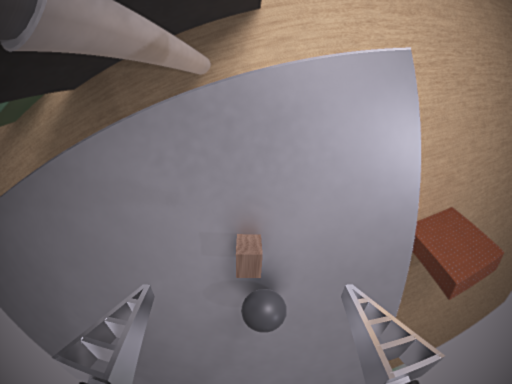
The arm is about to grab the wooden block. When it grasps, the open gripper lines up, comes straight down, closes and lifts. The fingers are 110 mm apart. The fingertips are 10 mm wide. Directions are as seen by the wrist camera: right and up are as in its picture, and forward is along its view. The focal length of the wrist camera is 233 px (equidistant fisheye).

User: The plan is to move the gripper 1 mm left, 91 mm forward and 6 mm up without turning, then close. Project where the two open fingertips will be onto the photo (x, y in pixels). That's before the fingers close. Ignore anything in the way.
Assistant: [191, 246] and [308, 246]

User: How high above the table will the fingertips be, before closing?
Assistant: 11 mm

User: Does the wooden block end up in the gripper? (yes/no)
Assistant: yes

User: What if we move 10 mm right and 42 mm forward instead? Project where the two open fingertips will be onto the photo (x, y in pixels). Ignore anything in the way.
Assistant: [187, 270] and [335, 268]

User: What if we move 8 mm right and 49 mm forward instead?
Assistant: [188, 266] and [330, 265]

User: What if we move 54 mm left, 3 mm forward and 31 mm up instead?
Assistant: [80, 231] and [248, 241]
